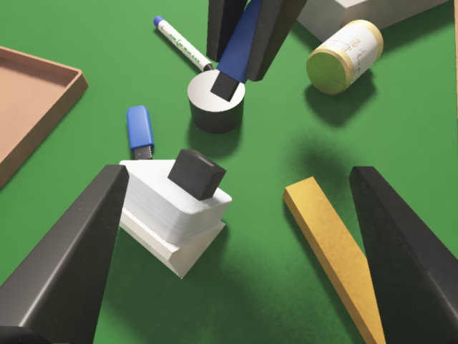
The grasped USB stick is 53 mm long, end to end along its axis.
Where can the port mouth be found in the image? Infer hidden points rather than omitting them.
[204, 160]
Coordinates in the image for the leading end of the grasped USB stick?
[219, 97]
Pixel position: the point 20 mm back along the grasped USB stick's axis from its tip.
[237, 62]
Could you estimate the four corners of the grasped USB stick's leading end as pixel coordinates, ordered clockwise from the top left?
[209, 91], [212, 93], [230, 103], [226, 101]
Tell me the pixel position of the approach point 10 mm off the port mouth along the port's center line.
[212, 144]
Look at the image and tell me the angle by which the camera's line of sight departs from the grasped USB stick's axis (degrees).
87.9
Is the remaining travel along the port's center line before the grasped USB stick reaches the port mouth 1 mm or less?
no
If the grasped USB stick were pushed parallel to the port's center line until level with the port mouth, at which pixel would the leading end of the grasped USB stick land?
[191, 152]
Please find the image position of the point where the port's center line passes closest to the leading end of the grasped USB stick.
[233, 104]
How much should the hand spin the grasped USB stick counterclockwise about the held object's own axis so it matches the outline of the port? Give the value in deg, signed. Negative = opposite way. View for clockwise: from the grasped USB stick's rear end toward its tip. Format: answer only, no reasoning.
0.0
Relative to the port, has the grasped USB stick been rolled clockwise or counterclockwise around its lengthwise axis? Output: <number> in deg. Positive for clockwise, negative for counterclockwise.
0.0
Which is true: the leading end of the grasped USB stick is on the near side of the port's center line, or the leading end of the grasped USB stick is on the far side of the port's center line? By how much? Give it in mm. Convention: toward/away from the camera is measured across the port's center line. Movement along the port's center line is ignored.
Unclear from this view: probably between 2 mm to the near side and 9 mm to the far side. A closer look or another angle would help.
